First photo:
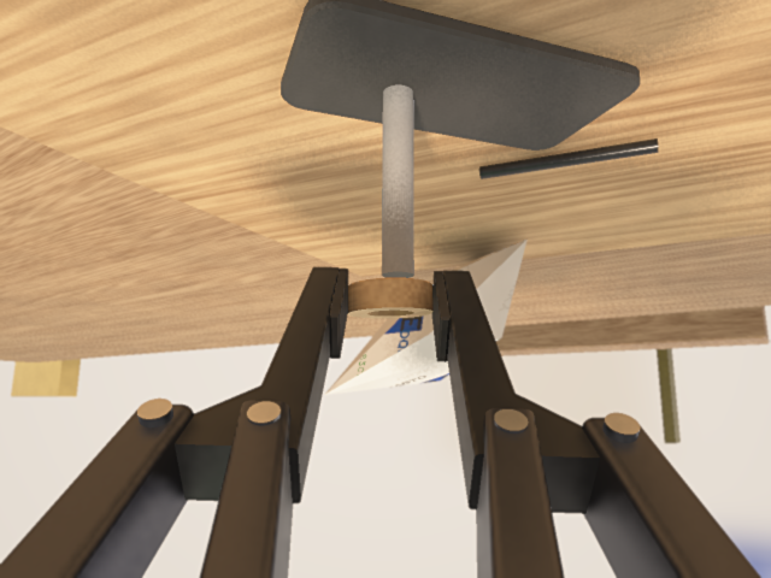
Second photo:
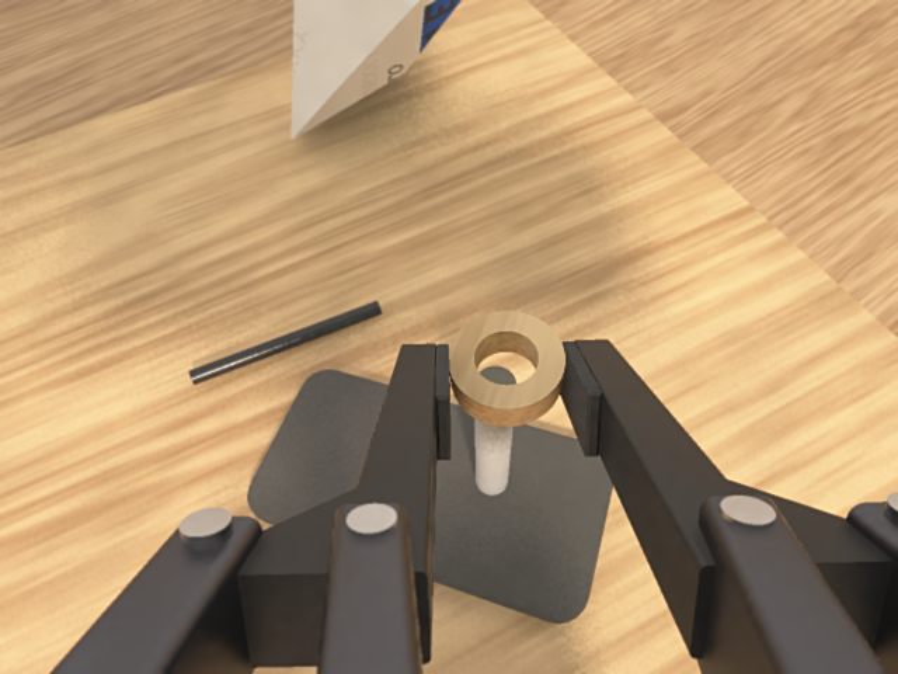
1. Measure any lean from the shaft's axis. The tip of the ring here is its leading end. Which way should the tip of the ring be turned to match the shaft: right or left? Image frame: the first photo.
Right

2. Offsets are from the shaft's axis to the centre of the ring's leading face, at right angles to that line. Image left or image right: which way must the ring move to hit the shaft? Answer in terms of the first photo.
Image right

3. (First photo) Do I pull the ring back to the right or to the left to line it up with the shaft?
right

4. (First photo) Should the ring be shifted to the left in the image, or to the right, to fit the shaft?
It should be shifted to the right.

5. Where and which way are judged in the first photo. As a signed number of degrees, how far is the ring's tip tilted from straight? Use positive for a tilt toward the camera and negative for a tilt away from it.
+2°
